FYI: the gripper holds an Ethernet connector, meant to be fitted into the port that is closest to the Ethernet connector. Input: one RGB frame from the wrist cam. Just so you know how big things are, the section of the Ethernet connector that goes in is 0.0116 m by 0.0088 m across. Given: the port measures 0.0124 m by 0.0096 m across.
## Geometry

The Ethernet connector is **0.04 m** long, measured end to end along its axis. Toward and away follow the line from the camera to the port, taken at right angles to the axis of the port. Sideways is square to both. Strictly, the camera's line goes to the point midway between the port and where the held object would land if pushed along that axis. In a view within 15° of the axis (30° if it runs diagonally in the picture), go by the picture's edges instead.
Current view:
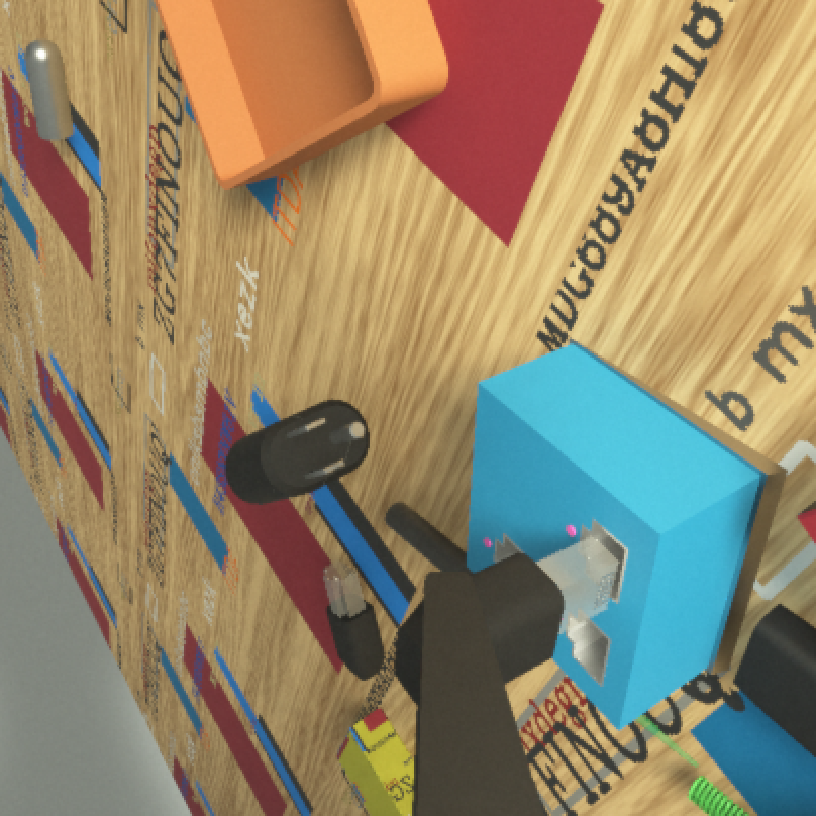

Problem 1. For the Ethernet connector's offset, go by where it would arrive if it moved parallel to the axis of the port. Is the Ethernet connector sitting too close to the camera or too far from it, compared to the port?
Too far
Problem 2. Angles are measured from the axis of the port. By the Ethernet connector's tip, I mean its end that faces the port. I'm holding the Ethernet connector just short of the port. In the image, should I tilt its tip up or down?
Up
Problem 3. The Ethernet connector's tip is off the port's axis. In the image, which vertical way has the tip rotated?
Down
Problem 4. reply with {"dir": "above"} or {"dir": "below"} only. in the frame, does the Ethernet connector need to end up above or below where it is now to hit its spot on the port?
{"dir": "above"}
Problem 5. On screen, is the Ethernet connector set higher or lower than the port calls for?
lower
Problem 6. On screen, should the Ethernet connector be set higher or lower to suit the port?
higher
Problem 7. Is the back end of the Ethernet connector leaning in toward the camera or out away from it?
toward
